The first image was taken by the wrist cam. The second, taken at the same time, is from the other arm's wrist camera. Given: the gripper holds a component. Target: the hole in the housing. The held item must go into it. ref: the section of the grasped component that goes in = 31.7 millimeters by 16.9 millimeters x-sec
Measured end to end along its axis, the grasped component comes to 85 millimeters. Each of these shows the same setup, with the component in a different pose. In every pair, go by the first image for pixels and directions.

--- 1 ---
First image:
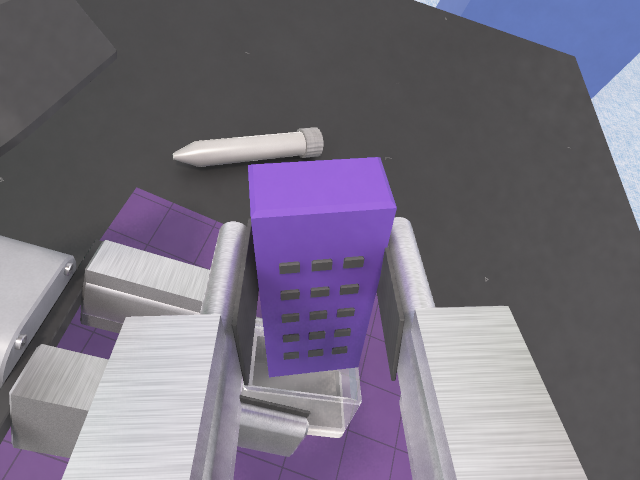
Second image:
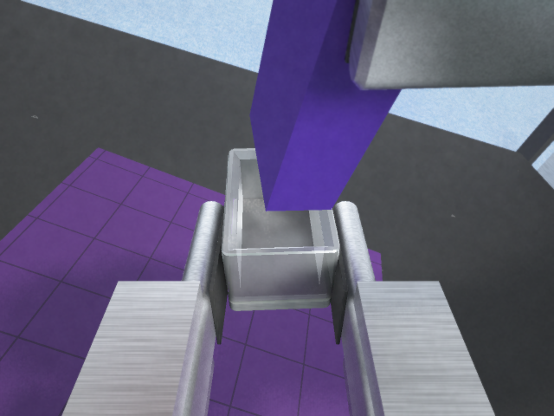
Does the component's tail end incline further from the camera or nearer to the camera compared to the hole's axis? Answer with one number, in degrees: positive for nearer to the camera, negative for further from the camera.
15
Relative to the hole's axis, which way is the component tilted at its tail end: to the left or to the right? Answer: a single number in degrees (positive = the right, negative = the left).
-9
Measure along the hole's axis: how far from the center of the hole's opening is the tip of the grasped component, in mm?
10.6 mm

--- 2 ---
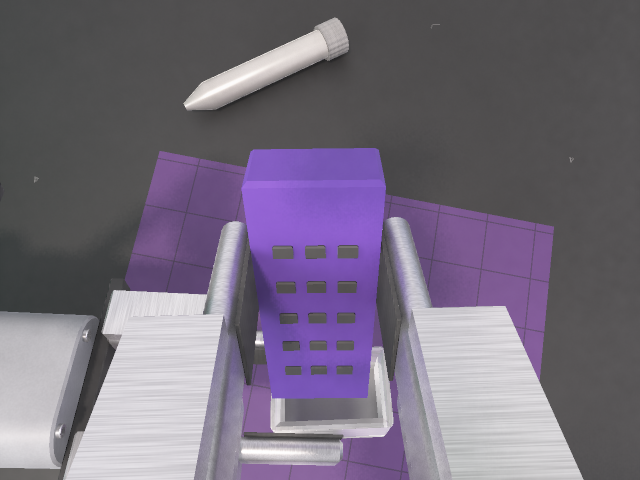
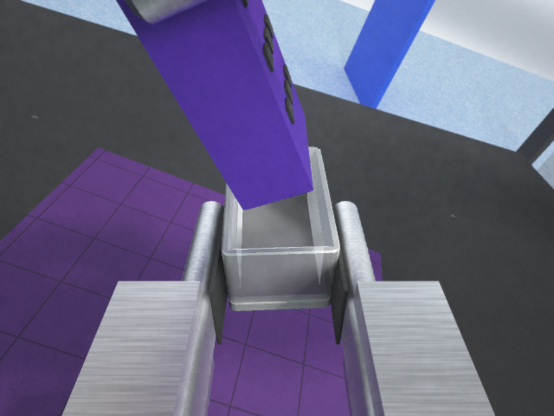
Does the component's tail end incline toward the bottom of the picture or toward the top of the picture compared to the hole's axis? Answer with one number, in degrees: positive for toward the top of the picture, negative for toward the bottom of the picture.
21
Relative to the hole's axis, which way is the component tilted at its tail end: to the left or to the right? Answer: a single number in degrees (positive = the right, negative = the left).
0
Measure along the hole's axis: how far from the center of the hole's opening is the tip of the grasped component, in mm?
13.8 mm
